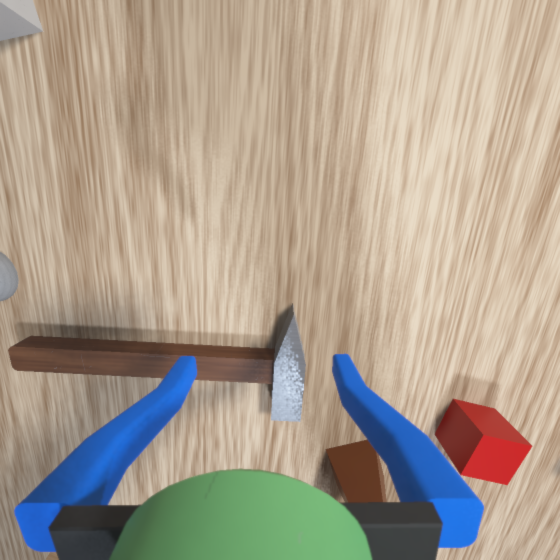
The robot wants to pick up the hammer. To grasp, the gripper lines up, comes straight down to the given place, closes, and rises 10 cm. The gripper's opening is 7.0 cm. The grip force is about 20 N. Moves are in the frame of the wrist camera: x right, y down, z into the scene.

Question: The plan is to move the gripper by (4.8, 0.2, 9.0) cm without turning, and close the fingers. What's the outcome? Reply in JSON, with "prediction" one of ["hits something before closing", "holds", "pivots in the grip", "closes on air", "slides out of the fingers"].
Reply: {"prediction": "hits something before closing"}

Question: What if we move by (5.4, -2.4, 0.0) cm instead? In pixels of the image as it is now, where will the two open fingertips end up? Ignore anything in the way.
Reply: (300, 319) and (437, 317)

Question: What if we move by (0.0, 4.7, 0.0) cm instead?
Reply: (196, 457) and (332, 455)

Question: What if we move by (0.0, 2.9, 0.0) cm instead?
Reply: (196, 422) and (332, 420)

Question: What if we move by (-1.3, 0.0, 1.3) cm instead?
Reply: (180, 359) and (305, 357)
